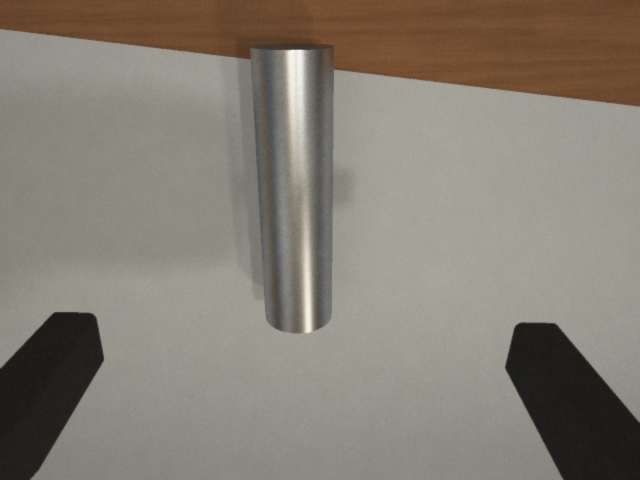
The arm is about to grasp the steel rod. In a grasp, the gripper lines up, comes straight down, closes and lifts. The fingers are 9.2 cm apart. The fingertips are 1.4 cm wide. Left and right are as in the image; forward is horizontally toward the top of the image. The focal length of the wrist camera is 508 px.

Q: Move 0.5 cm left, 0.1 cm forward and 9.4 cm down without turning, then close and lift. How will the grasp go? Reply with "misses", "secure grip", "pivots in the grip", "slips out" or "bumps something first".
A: secure grip
